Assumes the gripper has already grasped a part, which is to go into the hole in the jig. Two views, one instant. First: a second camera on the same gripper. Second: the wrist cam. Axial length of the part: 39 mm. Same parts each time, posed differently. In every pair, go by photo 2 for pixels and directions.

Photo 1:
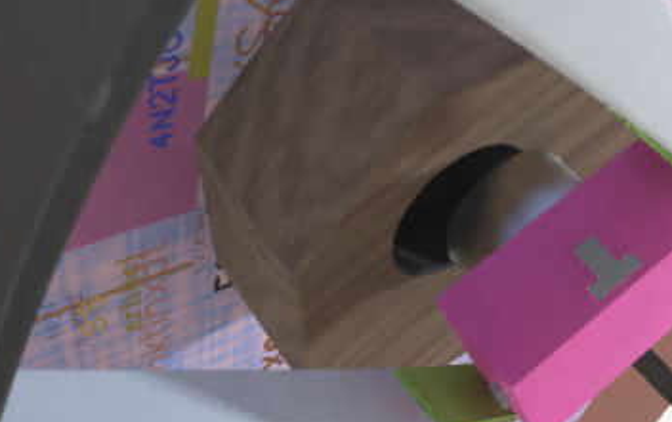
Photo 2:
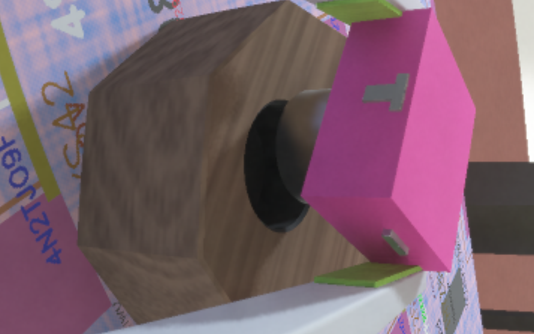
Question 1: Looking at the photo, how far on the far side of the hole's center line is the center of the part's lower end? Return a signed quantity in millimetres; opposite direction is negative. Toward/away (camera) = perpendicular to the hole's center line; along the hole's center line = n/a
7
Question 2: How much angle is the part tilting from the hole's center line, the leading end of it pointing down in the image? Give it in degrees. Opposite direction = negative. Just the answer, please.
0
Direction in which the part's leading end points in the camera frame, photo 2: [-0.93, -0.01, 0.37]
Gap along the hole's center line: 3 mm

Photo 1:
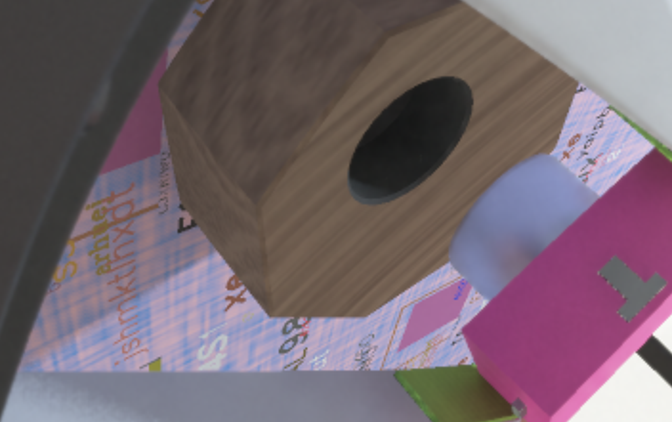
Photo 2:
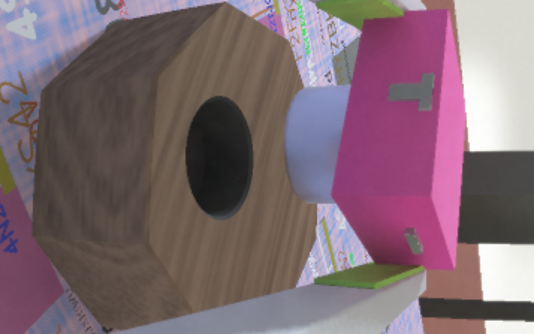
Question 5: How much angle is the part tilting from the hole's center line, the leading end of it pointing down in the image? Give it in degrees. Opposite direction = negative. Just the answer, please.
-1
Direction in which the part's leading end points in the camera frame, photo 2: [-0.98, -0.01, 0.19]
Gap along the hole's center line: 26 mm

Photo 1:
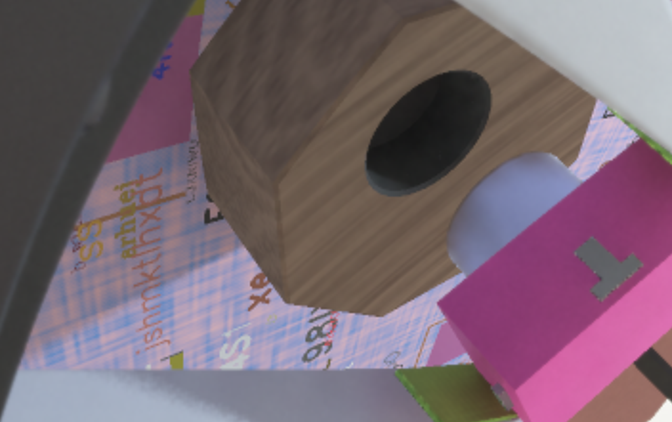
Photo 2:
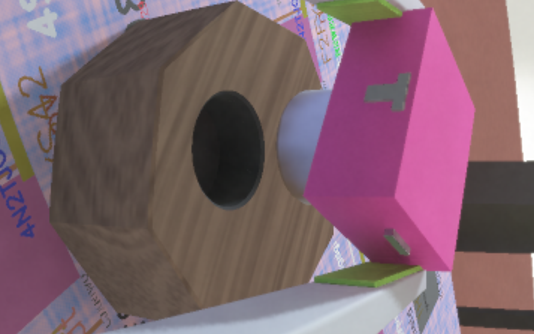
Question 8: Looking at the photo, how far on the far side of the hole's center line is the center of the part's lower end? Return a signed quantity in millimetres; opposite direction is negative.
0
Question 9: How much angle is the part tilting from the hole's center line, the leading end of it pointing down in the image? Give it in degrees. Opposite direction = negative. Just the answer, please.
0
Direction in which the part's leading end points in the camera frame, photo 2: [-0.94, 0.00, 0.35]
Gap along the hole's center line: 26 mm

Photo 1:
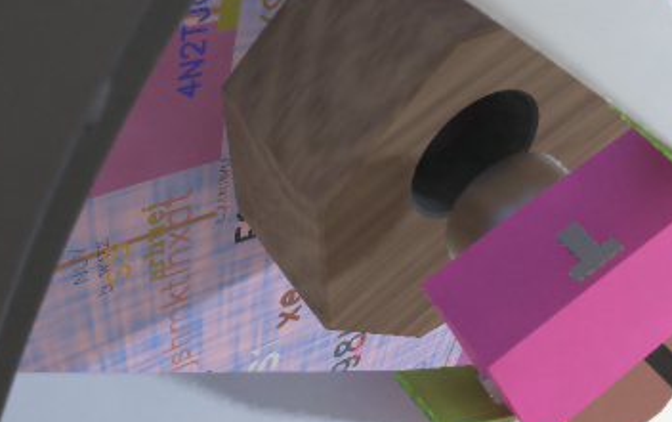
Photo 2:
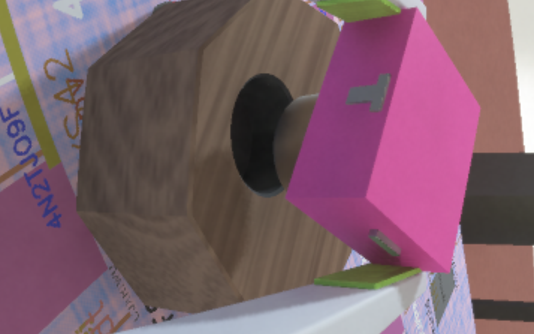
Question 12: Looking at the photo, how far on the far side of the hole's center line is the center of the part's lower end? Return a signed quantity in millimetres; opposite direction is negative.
2
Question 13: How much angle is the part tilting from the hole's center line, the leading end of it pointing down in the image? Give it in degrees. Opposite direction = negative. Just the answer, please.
2
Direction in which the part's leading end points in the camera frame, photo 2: [-0.88, 0.02, 0.47]
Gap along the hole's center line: 12 mm

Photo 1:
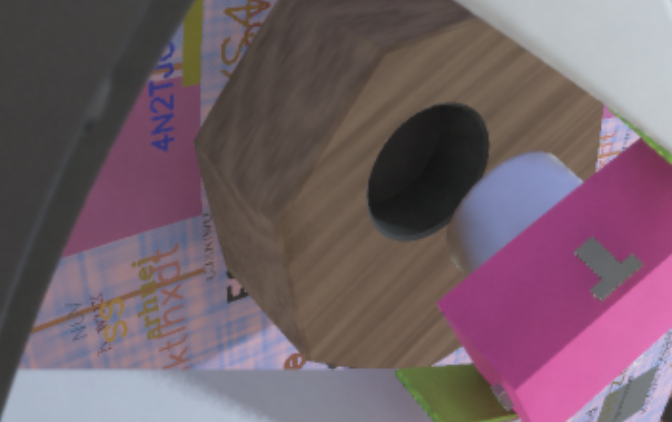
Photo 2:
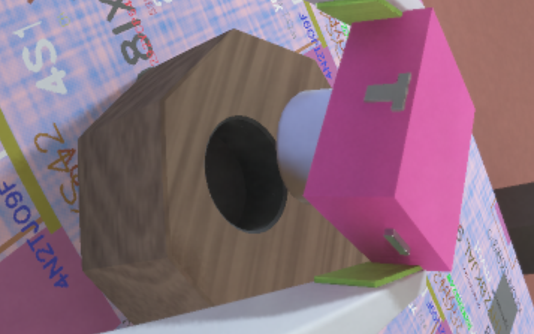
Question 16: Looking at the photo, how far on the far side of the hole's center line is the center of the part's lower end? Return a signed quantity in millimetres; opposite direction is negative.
1
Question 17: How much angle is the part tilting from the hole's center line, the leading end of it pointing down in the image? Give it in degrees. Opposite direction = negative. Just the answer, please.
-11
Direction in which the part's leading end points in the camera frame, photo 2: [-0.94, 0.00, 0.35]
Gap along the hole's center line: 22 mm

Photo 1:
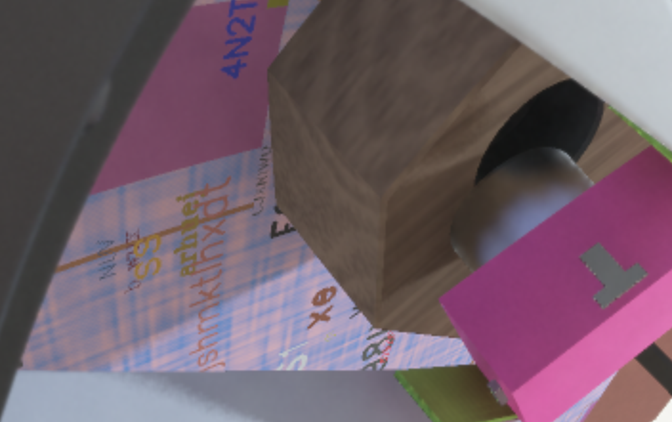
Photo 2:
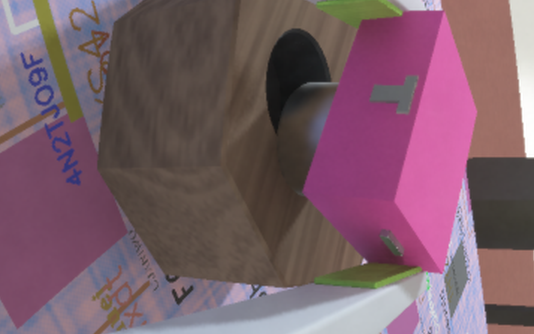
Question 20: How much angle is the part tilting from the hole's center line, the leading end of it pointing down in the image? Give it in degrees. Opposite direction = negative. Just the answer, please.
-5
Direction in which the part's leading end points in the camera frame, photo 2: [-0.94, -0.08, 0.33]
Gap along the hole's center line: 1 mm
